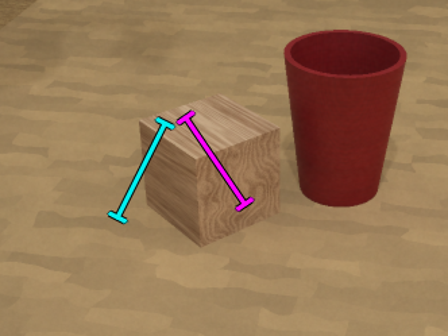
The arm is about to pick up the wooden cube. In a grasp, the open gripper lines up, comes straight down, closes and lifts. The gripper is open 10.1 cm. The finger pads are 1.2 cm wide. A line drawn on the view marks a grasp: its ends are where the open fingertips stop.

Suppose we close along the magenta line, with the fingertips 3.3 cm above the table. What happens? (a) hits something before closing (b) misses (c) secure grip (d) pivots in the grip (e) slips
c
